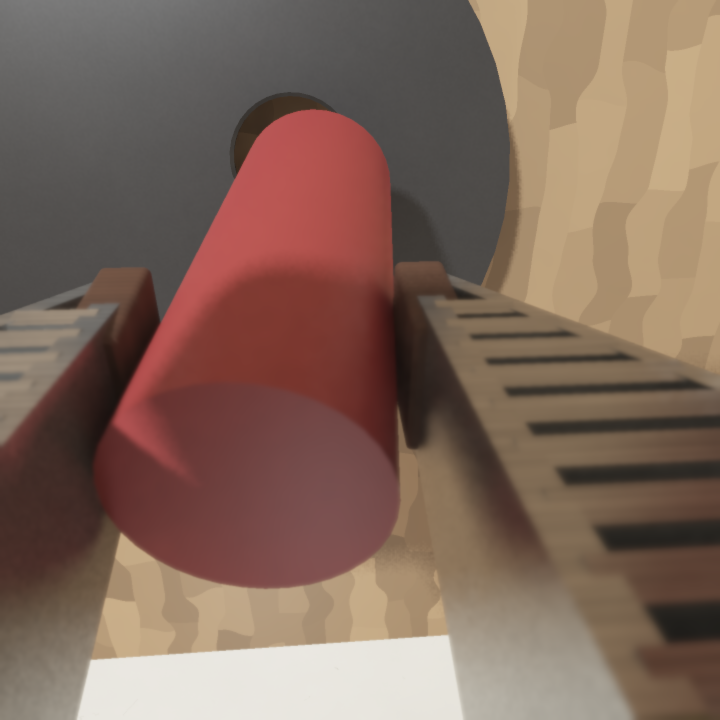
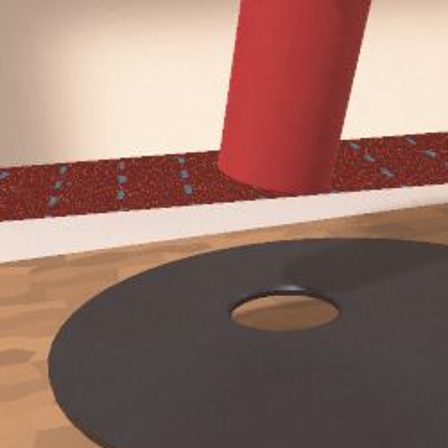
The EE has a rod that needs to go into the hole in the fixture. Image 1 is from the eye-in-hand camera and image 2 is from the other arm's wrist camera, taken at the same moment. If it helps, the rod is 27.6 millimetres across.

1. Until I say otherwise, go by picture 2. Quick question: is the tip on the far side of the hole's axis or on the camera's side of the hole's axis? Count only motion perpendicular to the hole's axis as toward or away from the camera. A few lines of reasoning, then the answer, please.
Tip at (274, 172), hole at (284, 306)
Gap along the axis ≈ 32.6 mm
Pushed straight in, it lands at (276, 300)
Its miss has a component of 7.0 px away from the camera
Scale that way ≈ 1.47 px/mm
Offset = 7.0 / 1.47 = 4.8 mm
So: Far side
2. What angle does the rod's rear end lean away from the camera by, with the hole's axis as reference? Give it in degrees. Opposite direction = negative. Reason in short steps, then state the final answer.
If it were straight, the rod would be seen about 77° from end-on
It's seen about 74° from end-on
Its rear end leans 77 - 74 = 3° towards the camera, so its tip points away from the camera
So: -3
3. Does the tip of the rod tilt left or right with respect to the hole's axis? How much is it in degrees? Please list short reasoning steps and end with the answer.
Tip at (274, 172)
30 mm back along its center line: (299, 35)
If it were straight, that would be at (271, 33)
The difference has a component of 27.6 px right
At about 4.57 px/mm, that's 27.6 / 4.57 = 6.0 mm
Its rear end leans asin(6.0 / 30) = 12° that way, so its tip points left
So: Left, 12 deg
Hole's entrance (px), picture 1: (293, 160)
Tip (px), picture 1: (317, 185)
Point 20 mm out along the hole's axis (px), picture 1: (291, 175)
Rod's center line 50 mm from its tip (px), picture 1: (284, 334)
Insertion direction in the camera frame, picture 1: [-0.08, -0.44, 0.89]
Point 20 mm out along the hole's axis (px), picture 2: (283, 230)
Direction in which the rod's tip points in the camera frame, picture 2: [-0.14, 0.81, 0.56]
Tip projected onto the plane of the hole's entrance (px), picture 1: (315, 158)
